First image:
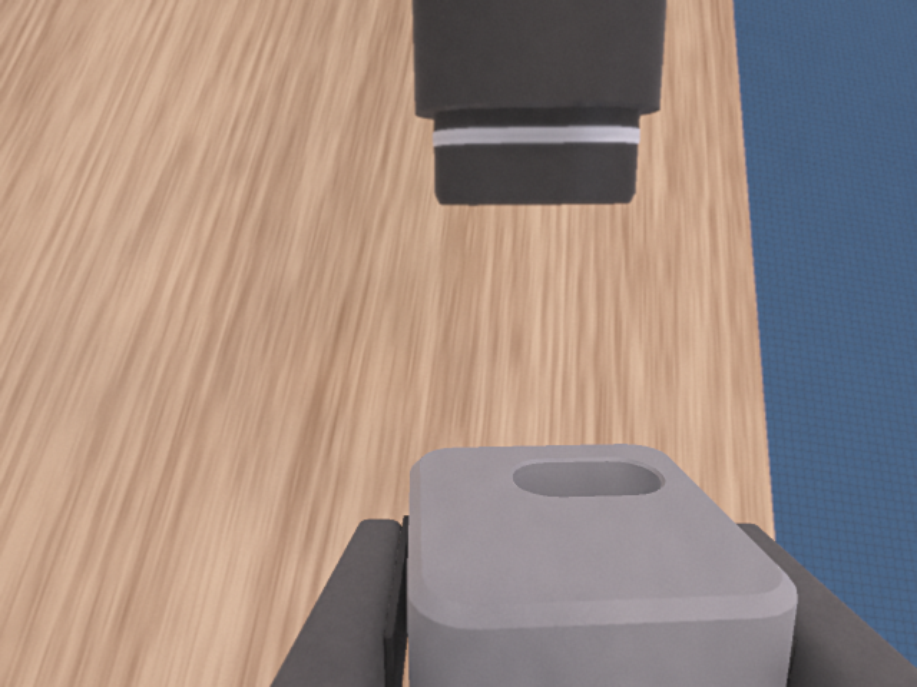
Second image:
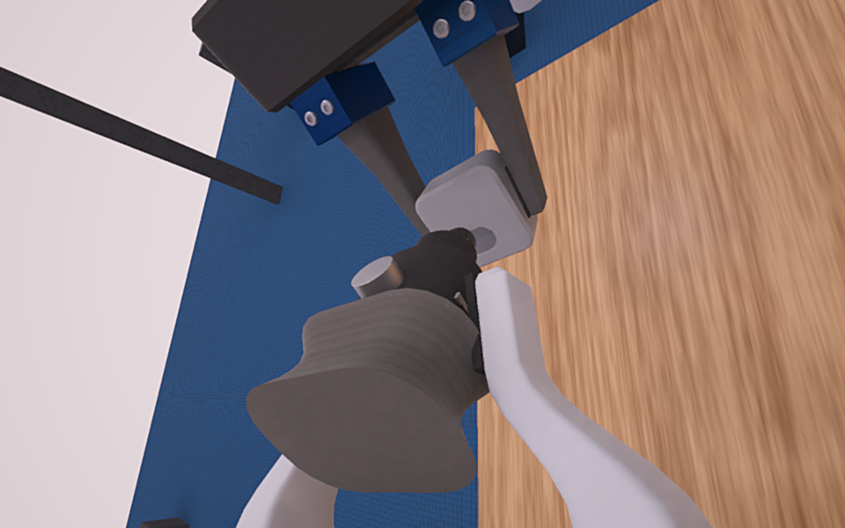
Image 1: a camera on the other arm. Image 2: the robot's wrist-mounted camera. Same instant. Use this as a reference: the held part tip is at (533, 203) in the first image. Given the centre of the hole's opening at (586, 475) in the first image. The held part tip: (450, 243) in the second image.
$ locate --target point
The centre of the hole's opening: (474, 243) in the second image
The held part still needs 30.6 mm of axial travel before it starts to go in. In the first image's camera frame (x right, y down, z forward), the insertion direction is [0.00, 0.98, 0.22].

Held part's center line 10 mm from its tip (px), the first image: (536, 67)
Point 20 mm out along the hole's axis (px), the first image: (595, 304)
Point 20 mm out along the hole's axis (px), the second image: (461, 275)
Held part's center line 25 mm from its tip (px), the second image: (423, 297)
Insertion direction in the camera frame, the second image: [0.30, -0.57, 0.77]
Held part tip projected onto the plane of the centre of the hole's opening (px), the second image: (473, 195)
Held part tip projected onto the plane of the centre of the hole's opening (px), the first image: (523, 554)
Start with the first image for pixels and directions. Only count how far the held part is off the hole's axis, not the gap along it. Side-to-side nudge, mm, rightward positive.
5.9 mm
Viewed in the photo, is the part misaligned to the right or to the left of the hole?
Left
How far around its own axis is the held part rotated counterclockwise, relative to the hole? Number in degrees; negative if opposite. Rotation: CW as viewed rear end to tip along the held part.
-5
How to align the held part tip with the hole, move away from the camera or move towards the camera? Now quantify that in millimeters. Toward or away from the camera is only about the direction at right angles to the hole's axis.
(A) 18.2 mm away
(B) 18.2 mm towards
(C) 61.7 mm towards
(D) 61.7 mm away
A
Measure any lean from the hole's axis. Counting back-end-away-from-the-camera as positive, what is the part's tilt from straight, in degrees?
-2 degrees
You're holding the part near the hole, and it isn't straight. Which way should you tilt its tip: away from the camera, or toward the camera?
toward
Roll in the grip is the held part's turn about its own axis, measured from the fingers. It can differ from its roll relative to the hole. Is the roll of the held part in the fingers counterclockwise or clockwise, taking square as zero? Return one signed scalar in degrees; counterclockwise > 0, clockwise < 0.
-5
